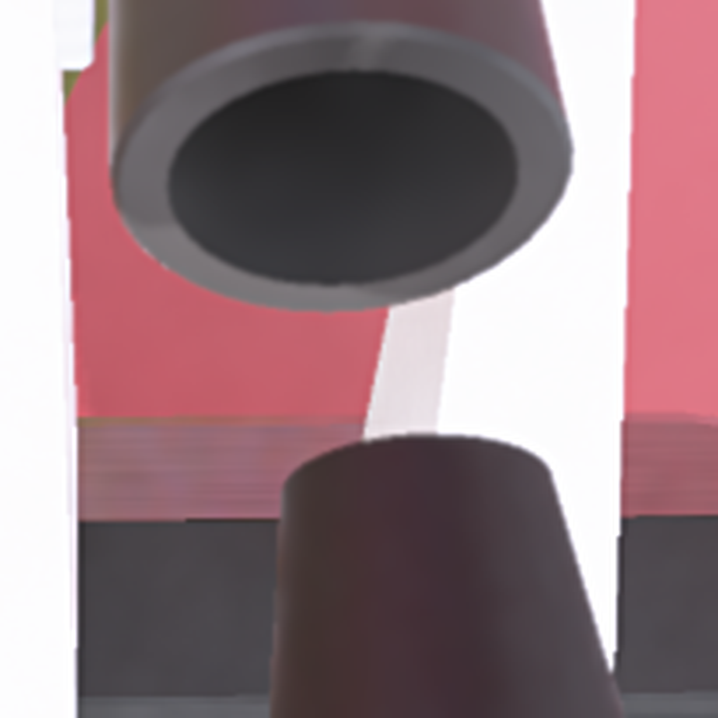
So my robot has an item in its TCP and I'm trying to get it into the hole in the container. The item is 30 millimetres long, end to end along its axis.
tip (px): [416, 489]
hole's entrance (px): [342, 183]
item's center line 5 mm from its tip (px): [431, 614]
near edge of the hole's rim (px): [327, 70]
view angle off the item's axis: 69°
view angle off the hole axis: 54°
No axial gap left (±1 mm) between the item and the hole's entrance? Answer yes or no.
no
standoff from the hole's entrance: 10.6 mm
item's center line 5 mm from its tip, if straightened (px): [432, 607]
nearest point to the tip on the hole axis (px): [367, 404]
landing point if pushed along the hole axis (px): [388, 271]
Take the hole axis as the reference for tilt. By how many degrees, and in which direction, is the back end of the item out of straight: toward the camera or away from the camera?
7°, away from the camera
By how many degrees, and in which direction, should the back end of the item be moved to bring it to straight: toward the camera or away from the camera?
7°, toward the camera
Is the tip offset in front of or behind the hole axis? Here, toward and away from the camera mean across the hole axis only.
behind
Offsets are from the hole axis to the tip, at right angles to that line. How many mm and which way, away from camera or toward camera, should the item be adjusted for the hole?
6.8 mm toward the camera.
